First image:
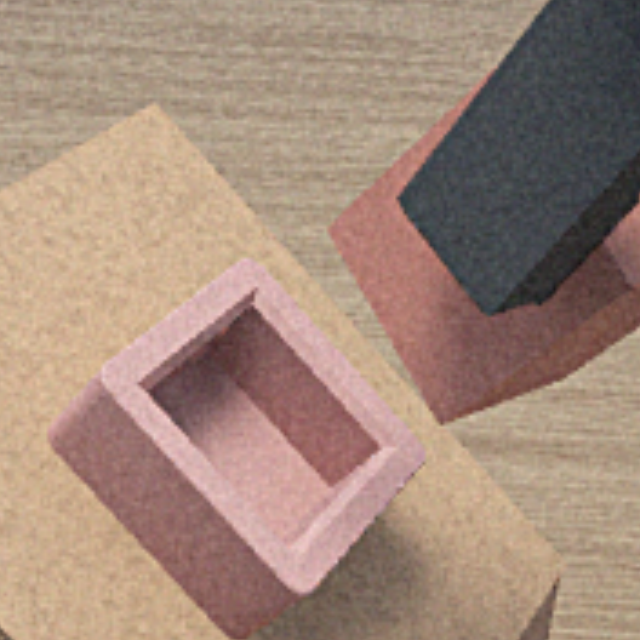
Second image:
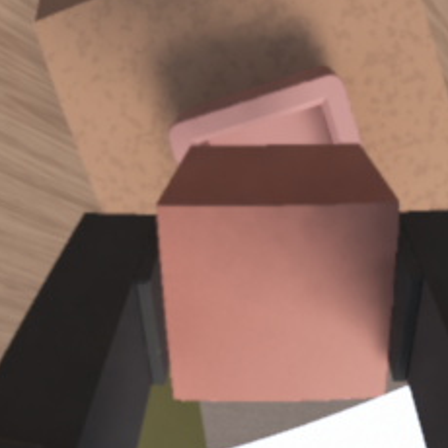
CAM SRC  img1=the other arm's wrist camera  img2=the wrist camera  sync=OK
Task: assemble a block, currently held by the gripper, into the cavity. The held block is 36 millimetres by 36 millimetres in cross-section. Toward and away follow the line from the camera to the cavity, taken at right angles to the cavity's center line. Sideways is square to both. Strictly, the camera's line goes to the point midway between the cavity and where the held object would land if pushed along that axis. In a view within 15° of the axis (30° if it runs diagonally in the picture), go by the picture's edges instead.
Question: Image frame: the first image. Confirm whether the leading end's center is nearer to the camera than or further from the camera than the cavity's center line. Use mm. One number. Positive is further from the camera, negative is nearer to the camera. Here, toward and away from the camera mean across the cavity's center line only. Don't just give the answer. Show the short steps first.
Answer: The first image: leading end at [449, 307], cavity at [276, 416]
The second image: leading end at [275, 223], cavity at [279, 184]
Let g be the gap along the axis, d the offset away from the first image's camera, and s the offset downward in the first image
s ≈ 5.6 mm
In the first image it looks 32.9 mm out along the axis: 0.74 g + 0.67 d - 0.01 s = 32.9
In the second image it looks -1.5 mm across the axis (right is positive): -0.98 d - 0.2 s = -1.5
Solving: g = 44.2 mm, d = 0.4 mm
So: 0.4
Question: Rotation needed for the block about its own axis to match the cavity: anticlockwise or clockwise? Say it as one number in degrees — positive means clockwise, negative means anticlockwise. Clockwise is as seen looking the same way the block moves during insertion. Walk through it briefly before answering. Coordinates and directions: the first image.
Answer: Across its leading end, its midline runs from [395, 215] to [504, 402]
Matched to the cavity, that would run from [377, 223] to [519, 391]
So it's rolled about 17° clockwise
So: -17
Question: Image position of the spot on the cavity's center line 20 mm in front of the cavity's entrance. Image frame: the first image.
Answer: [339, 360]
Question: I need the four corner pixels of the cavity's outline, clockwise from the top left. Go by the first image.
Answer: [150, 386], [258, 298], [388, 443], [295, 544]
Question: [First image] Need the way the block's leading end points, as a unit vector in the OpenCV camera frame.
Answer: [-0.57, 0.40, 0.72]
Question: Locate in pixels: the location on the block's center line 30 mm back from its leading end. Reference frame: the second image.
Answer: [277, 284]
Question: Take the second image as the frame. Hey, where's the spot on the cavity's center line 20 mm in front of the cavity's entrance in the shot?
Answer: [281, 207]
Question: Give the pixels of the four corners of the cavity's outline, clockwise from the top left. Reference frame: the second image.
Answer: [198, 144], [321, 105], [357, 220], [239, 256]
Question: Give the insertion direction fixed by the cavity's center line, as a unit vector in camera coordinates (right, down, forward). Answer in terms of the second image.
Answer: [0.00, -0.17, 0.99]
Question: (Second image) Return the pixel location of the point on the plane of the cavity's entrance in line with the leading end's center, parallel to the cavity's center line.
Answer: [273, 167]
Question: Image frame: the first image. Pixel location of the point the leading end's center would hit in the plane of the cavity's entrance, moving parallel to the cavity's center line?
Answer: [296, 438]
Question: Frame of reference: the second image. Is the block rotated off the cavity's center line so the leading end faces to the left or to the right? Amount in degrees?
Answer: 0 degrees
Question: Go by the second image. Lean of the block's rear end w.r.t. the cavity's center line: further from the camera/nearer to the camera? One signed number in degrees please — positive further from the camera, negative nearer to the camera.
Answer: -1
